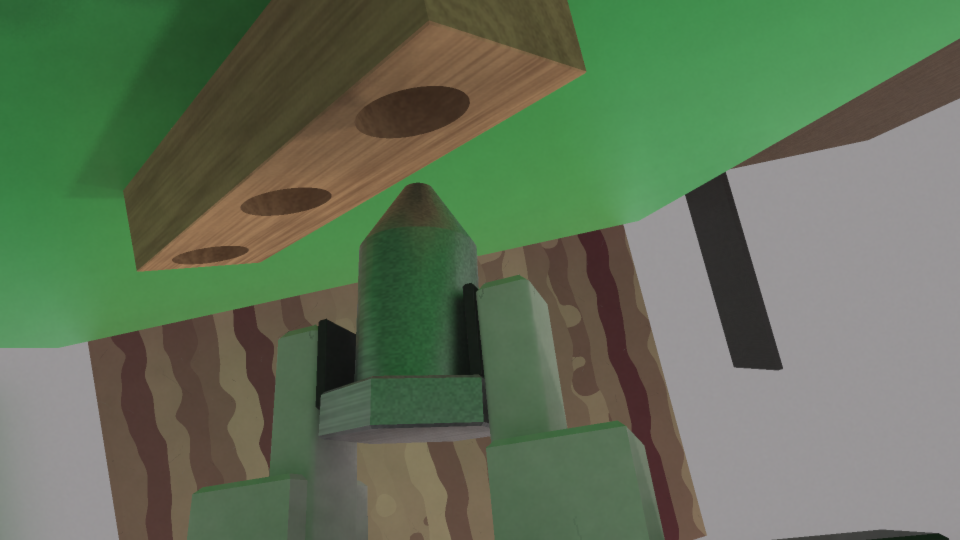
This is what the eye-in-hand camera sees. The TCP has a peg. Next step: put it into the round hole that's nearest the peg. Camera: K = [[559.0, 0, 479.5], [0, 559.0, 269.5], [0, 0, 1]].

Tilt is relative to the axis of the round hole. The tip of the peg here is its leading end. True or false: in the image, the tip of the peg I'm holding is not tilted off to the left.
True
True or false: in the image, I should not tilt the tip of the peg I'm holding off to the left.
False
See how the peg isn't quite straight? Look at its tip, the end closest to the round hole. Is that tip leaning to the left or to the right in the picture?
Right
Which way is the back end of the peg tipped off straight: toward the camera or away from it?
The back end is tipped toward the camera.
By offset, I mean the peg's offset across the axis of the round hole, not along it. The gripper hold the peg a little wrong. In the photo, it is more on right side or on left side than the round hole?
Left side
